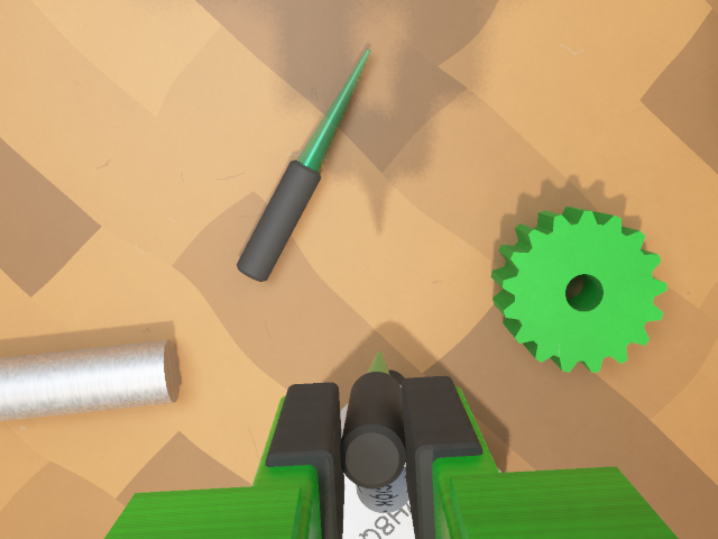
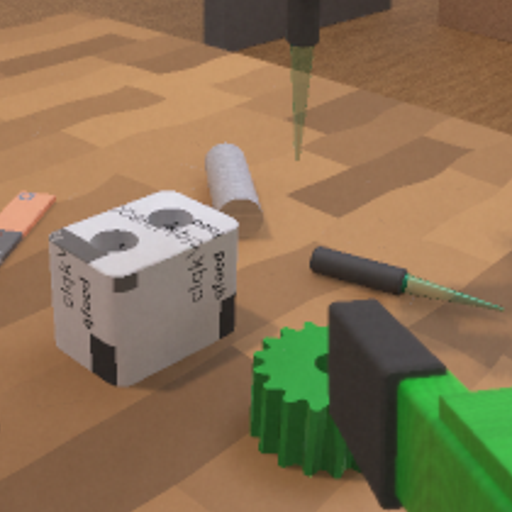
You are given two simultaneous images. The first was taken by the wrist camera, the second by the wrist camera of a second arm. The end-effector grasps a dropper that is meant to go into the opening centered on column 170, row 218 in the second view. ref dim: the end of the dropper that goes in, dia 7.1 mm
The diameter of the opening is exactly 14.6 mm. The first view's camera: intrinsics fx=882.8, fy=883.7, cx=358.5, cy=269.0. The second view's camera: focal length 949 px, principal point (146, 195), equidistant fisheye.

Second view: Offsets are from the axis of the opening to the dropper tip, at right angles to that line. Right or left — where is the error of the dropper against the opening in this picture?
Right
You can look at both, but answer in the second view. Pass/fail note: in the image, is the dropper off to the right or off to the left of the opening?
Off to the right
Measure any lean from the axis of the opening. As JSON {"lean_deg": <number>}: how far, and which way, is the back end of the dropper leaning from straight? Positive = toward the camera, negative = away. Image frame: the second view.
{"lean_deg": -1.6}
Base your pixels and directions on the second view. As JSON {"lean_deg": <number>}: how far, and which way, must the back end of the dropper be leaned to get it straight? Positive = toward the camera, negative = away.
{"lean_deg": 1.6}
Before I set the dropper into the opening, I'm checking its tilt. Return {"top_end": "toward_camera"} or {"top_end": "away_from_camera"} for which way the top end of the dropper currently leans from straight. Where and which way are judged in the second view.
{"top_end": "away_from_camera"}
